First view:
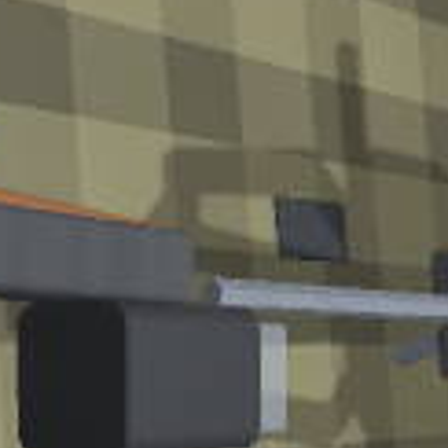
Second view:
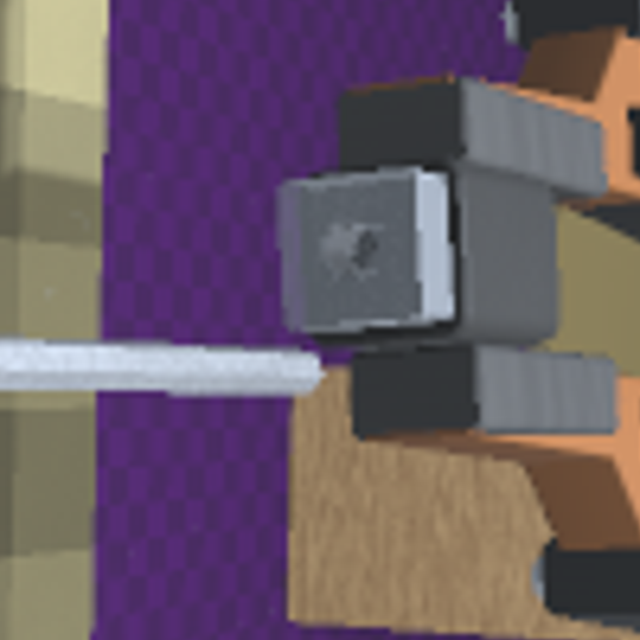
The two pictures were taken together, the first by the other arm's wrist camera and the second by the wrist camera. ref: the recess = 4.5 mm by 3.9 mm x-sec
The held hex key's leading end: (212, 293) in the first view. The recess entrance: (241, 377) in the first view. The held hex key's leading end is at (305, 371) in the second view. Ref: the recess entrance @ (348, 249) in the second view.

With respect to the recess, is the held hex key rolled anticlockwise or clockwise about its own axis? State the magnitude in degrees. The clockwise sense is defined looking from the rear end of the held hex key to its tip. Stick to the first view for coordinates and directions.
Can't tell exactly from this view: probably between 31 deg clockwise and 4 deg anticlockwise. I'd look again from closer, or from another side.
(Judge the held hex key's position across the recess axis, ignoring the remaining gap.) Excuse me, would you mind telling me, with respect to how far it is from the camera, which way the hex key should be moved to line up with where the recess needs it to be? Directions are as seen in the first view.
Nearer the camera
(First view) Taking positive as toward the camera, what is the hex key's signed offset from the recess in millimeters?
-4.8 mm
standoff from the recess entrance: 0.2 mm
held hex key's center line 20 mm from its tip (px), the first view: (323, 300)
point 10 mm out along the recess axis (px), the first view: (299, 376)
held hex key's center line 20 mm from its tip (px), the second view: (165, 367)
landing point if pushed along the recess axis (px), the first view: (211, 293)
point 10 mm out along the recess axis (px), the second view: (283, 241)
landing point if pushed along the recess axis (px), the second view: (306, 371)
